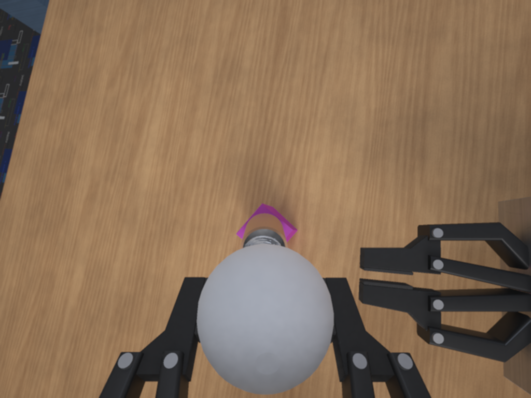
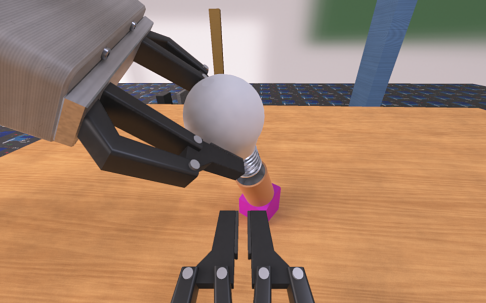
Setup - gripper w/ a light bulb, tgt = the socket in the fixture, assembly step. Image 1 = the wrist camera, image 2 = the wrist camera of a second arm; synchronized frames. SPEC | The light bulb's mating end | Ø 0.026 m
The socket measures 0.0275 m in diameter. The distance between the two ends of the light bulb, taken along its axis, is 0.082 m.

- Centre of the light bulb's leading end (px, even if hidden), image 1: [262, 255]
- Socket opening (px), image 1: [264, 249]
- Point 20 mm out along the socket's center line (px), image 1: [263, 262]
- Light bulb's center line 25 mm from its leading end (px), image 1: [263, 273]
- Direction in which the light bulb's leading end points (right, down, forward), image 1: [-0.03, -0.16, 0.99]
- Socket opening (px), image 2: [250, 172]
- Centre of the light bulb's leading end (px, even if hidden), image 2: [247, 165]
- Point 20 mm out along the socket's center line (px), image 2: [244, 158]
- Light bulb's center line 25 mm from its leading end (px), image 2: [238, 147]
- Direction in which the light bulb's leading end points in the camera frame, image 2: [0.27, 0.60, 0.75]
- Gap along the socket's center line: 9.3 mm
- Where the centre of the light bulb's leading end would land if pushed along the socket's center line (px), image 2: [250, 171]
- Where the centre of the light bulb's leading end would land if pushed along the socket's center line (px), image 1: [263, 249]
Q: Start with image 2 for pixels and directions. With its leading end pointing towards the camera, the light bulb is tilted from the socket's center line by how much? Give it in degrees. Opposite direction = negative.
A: -1
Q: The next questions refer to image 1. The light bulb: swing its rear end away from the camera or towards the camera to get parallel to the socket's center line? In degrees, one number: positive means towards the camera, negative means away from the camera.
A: 0
